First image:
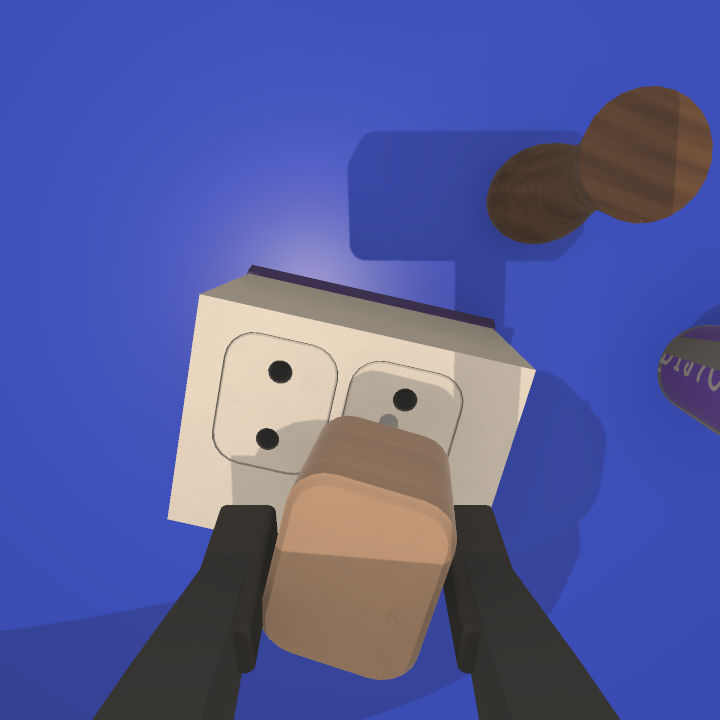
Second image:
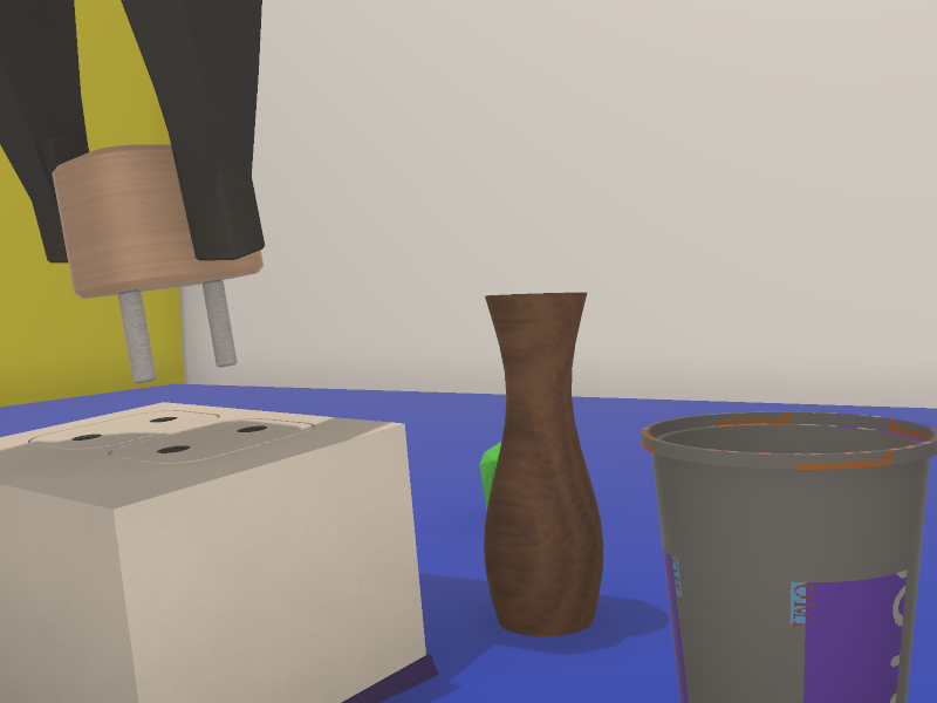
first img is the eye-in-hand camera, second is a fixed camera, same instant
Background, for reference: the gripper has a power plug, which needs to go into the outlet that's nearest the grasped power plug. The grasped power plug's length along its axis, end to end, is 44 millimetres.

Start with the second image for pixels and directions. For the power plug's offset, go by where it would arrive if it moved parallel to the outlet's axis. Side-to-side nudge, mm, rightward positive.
4 mm

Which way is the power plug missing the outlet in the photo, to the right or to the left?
It's missing it to the left.

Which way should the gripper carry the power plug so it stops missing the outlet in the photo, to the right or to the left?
It should carry it to the right.

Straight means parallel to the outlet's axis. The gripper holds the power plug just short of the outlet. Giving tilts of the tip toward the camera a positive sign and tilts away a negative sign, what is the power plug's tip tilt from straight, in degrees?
+4°

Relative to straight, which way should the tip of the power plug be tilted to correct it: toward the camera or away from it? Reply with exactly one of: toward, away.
away

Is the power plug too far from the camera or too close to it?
Too far from the camera, by 3 mm.

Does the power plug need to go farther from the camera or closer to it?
Closer to the camera, by 3 mm.

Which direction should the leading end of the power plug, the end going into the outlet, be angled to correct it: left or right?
left

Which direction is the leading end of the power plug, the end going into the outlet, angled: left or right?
right

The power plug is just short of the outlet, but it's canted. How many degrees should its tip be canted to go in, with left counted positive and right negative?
+3°
